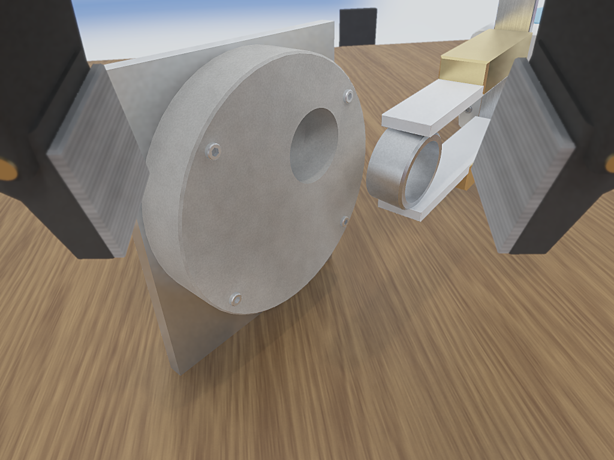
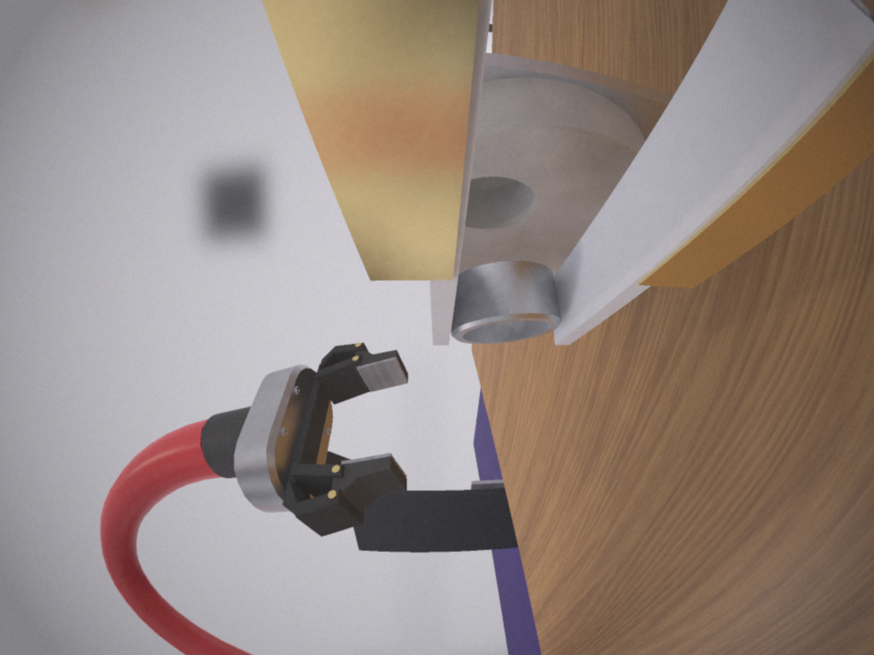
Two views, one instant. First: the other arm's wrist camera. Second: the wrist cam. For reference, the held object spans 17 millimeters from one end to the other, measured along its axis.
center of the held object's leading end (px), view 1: (388, 160)
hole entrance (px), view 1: (315, 146)
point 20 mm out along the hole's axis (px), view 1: (348, 156)
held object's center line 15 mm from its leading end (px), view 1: (417, 171)
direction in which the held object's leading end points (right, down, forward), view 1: [-0.76, -0.40, 0.50]
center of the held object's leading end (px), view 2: (500, 283)
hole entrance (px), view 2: (489, 205)
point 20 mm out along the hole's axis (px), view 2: (493, 249)
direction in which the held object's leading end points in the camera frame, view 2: [-0.08, -0.97, 0.25]
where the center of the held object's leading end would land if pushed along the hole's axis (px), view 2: (493, 194)
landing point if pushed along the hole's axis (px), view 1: (325, 141)
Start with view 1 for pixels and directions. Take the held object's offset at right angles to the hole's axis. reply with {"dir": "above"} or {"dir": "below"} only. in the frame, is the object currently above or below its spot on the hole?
{"dir": "above"}
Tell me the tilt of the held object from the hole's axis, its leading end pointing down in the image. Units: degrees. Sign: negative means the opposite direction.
-4
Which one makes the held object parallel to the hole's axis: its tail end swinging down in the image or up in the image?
up
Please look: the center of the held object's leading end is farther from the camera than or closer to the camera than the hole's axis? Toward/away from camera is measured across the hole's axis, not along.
farther
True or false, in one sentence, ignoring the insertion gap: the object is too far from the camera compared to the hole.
True, it is too far from the camera.
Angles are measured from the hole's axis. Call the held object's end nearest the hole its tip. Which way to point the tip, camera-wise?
Away from the camera.
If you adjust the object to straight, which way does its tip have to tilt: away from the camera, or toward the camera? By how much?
Away from the camera, 2 degrees
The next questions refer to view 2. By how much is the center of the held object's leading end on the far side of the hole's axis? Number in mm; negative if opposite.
-7.7
